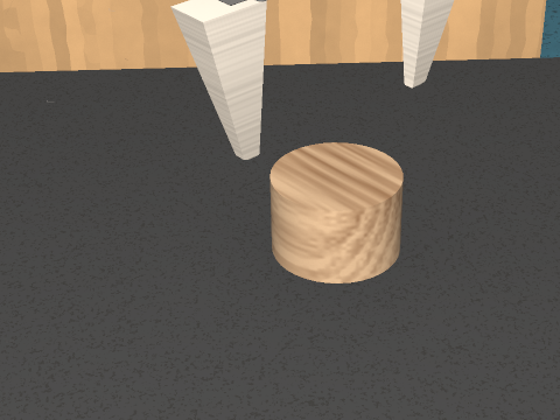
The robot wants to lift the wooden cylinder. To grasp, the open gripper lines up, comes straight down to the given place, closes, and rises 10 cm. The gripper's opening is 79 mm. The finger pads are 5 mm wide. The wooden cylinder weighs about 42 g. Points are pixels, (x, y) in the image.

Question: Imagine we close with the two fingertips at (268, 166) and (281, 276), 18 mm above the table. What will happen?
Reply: It slips out as the fingers close.
